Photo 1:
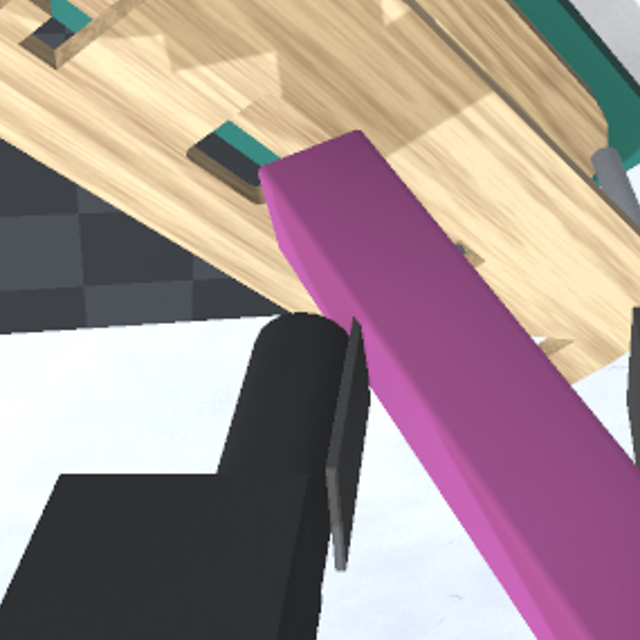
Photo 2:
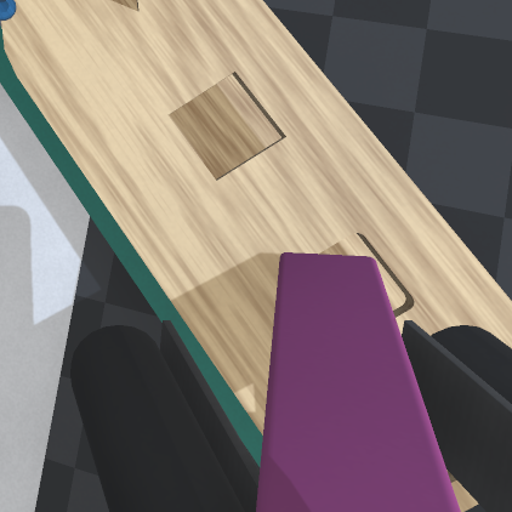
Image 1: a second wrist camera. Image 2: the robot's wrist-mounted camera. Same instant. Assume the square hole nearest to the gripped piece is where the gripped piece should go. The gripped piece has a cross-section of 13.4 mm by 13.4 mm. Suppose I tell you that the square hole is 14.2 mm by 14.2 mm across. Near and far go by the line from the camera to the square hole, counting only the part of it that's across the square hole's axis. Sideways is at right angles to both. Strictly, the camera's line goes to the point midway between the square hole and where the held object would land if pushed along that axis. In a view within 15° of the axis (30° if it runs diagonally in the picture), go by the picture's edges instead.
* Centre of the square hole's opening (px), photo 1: x=264, y=151
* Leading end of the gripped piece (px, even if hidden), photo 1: x=319, y=190
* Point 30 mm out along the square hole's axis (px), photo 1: x=304, y=346
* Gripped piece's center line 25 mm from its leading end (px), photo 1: x=409, y=313
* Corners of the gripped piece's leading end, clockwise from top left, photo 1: x=259, y=167, x=358, y=129, x=374, y=211, x=282, y=248
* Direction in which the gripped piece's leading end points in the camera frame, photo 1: [-0.48, -0.61, 0.63]
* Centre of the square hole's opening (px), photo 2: x=350, y=288
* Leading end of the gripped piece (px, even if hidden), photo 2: x=329, y=295
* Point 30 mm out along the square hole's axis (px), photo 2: x=432, y=326
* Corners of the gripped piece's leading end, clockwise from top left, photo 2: x=282, y=253, x=373, y=258, x=379, y=338, x=288, y=329
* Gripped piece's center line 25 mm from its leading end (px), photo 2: x=336, y=360
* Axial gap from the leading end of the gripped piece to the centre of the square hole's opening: 0.0079 m
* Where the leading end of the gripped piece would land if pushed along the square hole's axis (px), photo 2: x=314, y=287
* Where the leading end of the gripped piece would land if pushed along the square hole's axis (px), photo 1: x=308, y=143
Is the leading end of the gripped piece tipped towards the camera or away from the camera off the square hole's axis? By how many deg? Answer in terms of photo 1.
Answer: 10 degrees away
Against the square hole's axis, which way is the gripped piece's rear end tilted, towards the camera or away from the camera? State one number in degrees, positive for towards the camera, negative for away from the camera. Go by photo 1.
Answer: +10
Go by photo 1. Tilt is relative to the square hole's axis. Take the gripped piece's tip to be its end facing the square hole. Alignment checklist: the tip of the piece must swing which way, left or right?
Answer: right
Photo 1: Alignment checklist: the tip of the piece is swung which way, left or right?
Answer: left
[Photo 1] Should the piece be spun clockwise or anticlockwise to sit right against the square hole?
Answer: anticlockwise
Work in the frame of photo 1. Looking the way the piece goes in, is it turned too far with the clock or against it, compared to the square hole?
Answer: With it
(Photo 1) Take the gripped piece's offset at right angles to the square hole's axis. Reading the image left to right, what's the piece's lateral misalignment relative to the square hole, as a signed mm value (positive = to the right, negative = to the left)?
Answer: +5.4 mm
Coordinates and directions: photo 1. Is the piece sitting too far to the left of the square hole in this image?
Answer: No
